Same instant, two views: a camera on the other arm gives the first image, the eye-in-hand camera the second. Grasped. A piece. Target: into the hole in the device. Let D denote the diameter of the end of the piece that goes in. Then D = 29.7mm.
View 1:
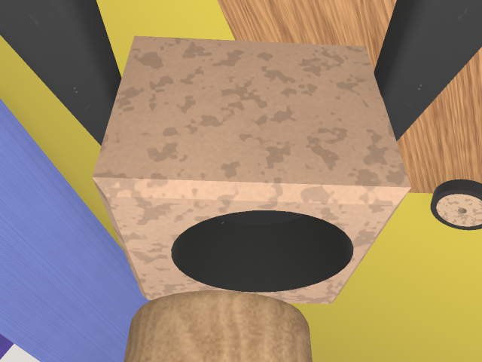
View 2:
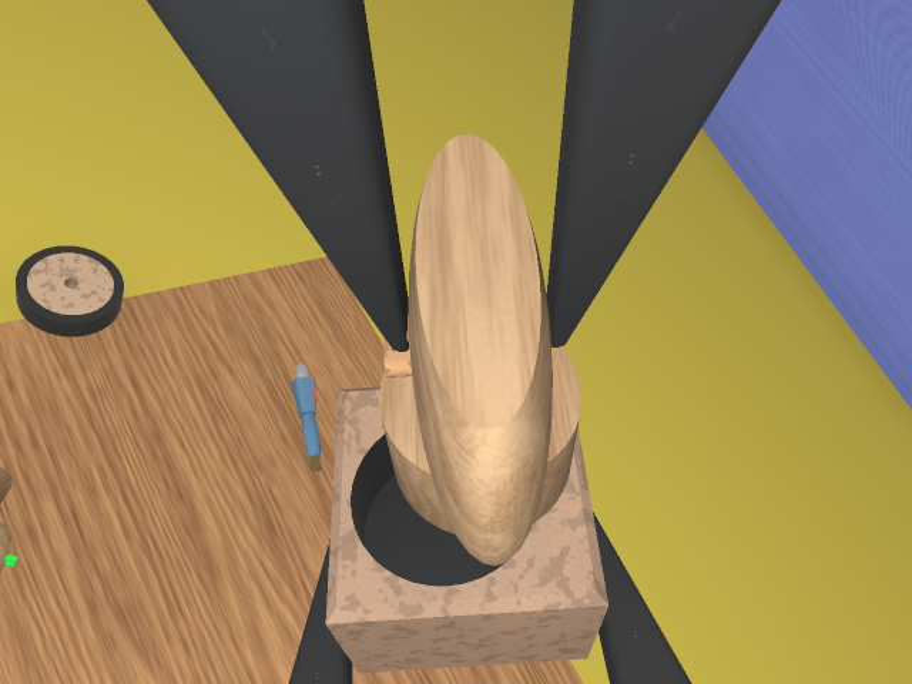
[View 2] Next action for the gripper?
Move the piece 0.0073 m left. Then slide it straight in.
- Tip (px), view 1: (220, 321)
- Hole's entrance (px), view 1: (261, 258)
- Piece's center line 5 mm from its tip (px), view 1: (219, 352)
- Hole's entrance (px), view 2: (443, 492)
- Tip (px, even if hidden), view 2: (481, 456)
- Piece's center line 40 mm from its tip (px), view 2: (477, 307)
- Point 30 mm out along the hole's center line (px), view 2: (431, 406)
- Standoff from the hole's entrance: 0.0115 m
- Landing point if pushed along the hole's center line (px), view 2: (482, 486)
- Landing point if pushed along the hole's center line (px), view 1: (223, 259)
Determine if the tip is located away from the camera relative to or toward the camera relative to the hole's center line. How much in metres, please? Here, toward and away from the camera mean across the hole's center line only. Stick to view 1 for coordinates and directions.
Away, 0.0005 m
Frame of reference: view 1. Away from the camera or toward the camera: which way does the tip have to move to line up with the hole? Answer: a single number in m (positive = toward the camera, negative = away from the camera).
0.0005
